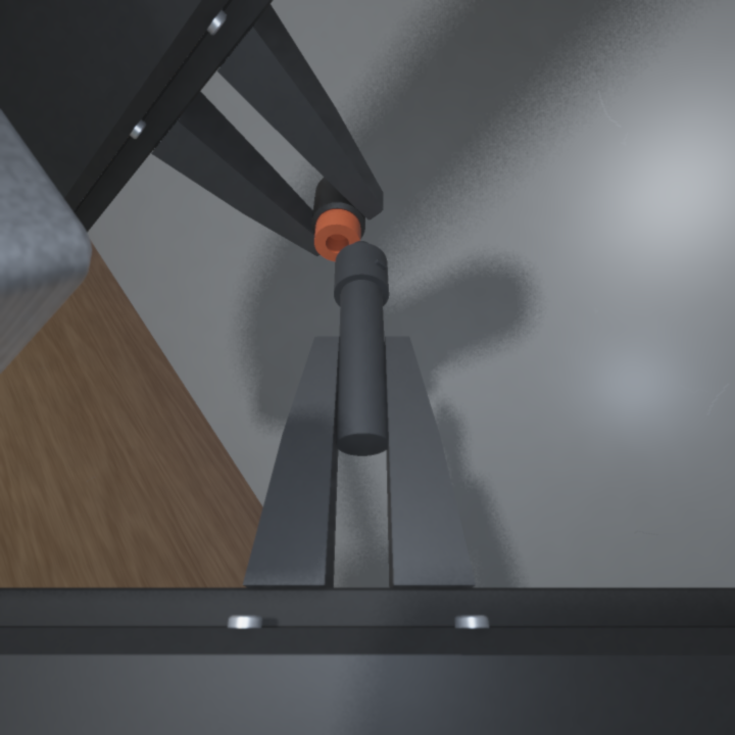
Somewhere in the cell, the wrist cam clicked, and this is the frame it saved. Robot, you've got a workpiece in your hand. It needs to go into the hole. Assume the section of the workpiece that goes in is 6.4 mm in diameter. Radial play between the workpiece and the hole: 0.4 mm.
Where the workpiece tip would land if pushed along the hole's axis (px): (361, 237)
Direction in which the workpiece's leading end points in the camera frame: [-0.01, -0.82, 0.58]
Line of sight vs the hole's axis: 39°

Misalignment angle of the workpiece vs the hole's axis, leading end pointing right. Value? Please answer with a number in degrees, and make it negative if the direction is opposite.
-1

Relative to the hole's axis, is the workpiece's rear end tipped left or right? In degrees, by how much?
Right, 1°

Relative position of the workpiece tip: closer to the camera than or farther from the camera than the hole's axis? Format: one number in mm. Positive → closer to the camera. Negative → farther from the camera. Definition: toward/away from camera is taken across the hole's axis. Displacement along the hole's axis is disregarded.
3.0

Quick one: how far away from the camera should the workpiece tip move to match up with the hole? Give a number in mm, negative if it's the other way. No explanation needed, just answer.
3.0
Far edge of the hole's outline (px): (337, 253)
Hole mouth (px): (337, 243)
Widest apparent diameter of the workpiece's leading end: 22 px
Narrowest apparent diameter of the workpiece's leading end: 17 px
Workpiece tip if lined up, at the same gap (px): (336, 256)
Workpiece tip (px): (361, 249)
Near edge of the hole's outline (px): (337, 234)
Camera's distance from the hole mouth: 13.6 cm
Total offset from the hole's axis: 7.7 mm
